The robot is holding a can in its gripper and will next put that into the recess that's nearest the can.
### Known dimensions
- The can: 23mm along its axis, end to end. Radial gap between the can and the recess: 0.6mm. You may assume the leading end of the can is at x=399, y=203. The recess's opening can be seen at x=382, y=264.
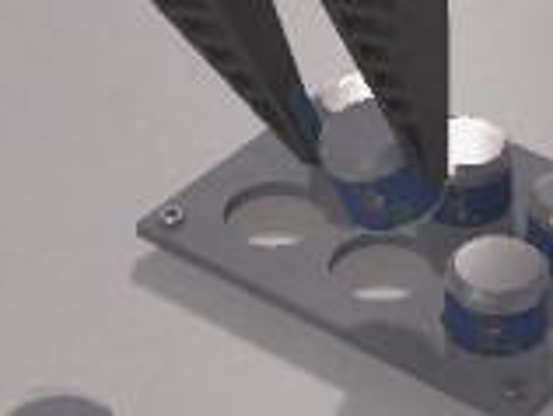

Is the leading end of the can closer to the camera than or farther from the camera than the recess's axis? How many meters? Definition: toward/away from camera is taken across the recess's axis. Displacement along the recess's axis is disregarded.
0.0010 m closer
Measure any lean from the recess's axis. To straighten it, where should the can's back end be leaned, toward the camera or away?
It should be leaned away from the camera.
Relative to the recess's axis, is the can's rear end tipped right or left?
Left
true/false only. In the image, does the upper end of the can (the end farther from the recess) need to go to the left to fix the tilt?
false
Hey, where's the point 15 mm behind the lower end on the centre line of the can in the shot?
x=377, y=155
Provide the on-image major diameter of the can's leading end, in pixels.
84
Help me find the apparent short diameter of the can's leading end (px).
57
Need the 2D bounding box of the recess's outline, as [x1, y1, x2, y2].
[329, 231, 435, 299]
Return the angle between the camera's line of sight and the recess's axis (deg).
50
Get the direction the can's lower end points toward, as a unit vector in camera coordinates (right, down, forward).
[0.22, 0.69, 0.69]
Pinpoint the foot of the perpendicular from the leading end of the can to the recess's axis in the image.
x=381, y=200
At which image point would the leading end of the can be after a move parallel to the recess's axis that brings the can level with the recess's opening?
x=399, y=267
